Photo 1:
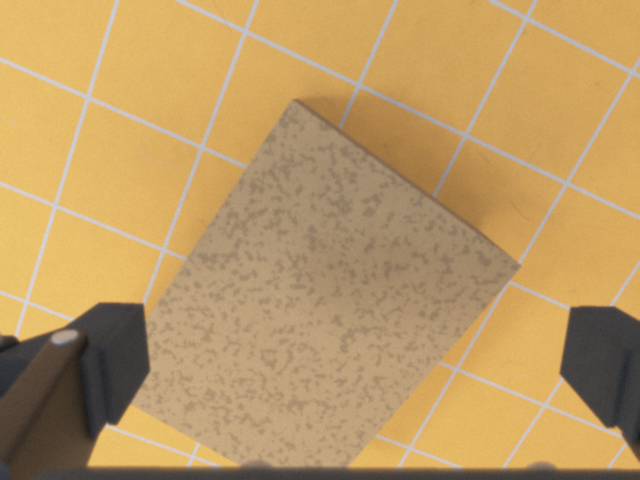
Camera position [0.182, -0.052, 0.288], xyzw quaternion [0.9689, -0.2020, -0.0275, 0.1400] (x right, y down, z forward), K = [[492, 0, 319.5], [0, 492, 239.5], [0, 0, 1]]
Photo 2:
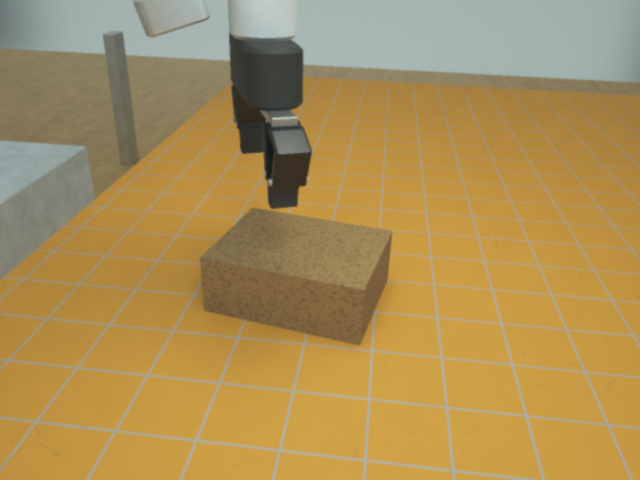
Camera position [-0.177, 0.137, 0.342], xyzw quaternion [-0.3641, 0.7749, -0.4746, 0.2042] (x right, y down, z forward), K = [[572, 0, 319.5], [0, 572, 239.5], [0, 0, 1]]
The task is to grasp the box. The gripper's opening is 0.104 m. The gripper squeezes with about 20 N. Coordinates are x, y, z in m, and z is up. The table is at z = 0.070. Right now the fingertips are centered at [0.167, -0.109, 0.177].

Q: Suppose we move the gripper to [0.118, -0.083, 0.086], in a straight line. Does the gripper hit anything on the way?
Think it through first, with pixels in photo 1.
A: Path of the gripper's tip: [356, 338] to [209, 227]
Height above the table: 0.107 m to 0.016 m
After 0.067 m, a finger hits the box at [398, 233].
Answer: Yes.

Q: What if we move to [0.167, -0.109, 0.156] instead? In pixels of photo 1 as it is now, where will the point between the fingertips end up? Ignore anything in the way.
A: [350, 304]

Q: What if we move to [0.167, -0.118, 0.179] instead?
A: [369, 369]

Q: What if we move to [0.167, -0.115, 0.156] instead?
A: [359, 323]

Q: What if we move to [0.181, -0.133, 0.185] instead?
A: [447, 413]

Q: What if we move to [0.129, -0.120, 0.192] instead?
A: [230, 464]

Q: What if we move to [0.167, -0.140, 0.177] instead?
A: [400, 433]

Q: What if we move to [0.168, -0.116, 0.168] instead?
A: [366, 342]
